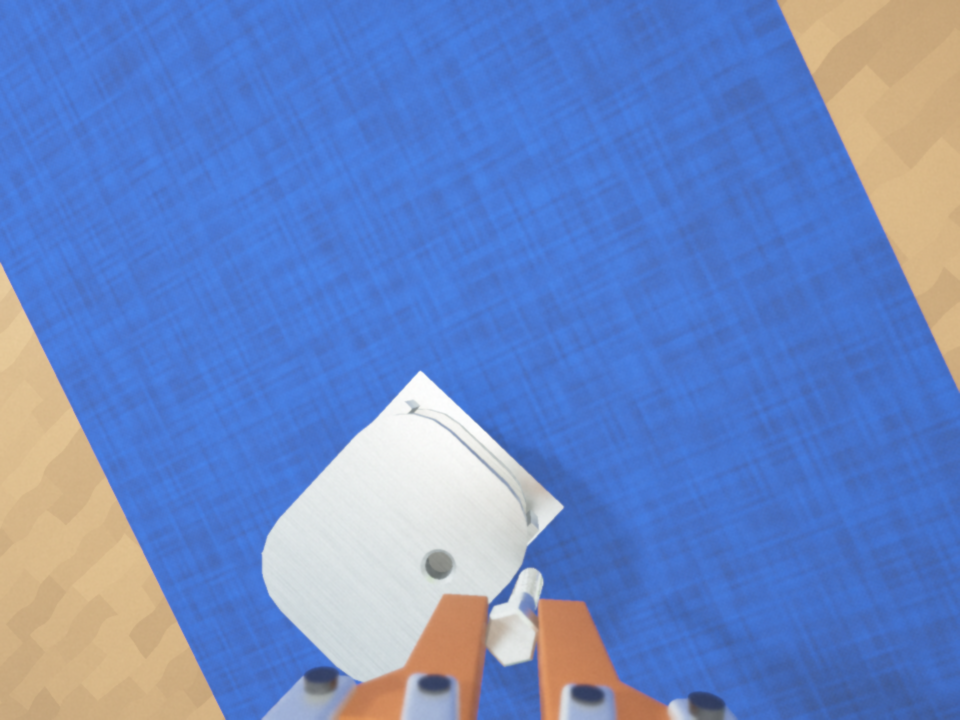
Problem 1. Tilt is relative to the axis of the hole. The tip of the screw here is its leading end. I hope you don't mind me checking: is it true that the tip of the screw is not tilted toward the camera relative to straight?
Yes
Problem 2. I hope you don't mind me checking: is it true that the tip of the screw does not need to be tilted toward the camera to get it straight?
No
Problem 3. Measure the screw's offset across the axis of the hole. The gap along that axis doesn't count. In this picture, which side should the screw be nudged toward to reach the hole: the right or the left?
It should be nudged toward the left.
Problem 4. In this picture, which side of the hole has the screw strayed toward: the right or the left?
It has strayed toward the right.
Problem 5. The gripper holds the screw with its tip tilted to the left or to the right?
The tip is tilted to the right.
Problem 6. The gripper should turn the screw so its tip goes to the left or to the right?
So the tip goes to the left.
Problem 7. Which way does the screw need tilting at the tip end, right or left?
Left
